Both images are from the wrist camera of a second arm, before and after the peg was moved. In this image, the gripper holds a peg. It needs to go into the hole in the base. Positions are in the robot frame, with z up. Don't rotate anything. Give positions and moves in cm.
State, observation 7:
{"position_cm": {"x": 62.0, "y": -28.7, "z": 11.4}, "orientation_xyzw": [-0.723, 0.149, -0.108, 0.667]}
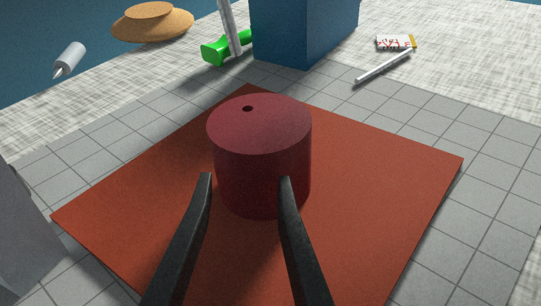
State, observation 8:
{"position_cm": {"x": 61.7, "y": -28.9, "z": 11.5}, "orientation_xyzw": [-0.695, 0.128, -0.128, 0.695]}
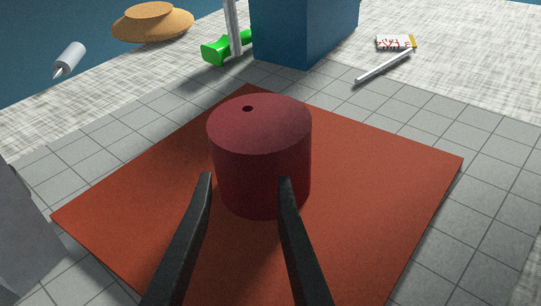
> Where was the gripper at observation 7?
{"x": 62.0, "y": -28.7, "z": 11.4}
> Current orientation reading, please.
[-0.695, 0.128, -0.128, 0.695]
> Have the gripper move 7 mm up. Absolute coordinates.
{"x": 61.7, "y": -28.9, "z": 12.2}
